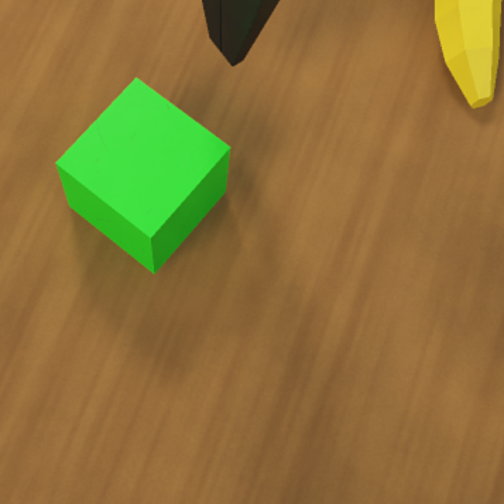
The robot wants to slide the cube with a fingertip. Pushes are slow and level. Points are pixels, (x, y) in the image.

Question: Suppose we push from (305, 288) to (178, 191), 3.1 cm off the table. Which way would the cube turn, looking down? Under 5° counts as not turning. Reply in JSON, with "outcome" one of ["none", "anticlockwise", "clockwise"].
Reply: {"outcome": "none"}
